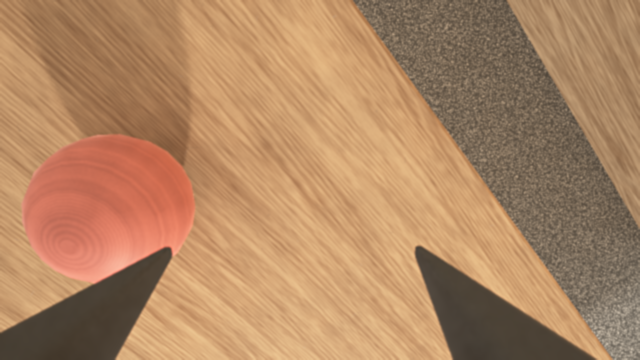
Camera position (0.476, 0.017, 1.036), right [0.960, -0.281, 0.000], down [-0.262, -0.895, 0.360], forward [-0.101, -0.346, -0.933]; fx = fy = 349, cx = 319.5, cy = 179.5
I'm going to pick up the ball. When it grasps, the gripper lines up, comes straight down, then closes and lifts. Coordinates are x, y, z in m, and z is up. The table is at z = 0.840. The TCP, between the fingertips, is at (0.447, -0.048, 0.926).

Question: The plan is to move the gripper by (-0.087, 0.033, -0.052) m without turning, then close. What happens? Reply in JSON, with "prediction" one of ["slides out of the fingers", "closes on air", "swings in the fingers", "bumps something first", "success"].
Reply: {"prediction": "success"}

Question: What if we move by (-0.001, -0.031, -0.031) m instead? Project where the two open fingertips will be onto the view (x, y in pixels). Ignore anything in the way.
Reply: (223, 268) and (407, 267)

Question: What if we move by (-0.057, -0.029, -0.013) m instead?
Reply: (94, 318) and (293, 318)

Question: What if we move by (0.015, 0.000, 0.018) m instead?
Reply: (194, 270) and (476, 269)

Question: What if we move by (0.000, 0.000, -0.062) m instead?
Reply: (218, 187) and (385, 186)

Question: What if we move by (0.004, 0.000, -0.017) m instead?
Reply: (197, 225) and (414, 225)
